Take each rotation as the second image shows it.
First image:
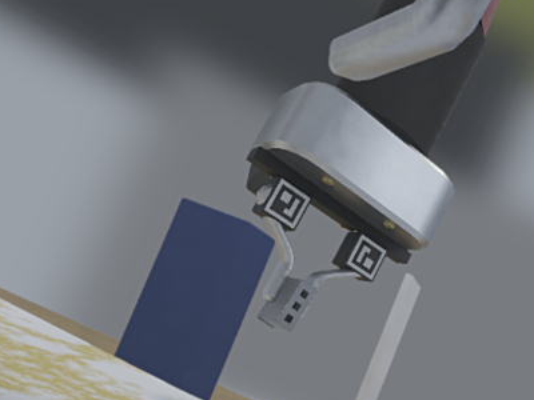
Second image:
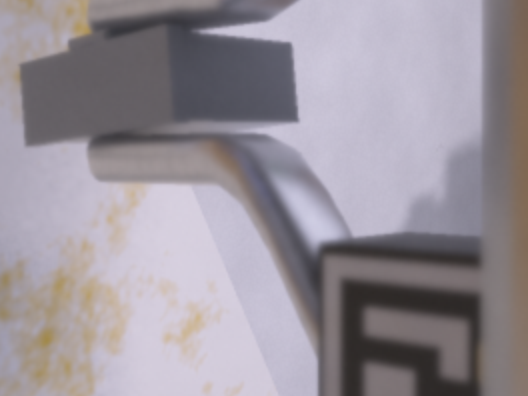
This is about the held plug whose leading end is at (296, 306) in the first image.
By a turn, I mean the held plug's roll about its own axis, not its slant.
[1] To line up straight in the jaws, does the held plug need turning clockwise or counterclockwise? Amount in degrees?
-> Clockwise, 5.0 degrees
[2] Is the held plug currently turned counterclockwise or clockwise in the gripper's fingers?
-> Counterclockwise
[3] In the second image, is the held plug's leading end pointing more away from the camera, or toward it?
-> Away
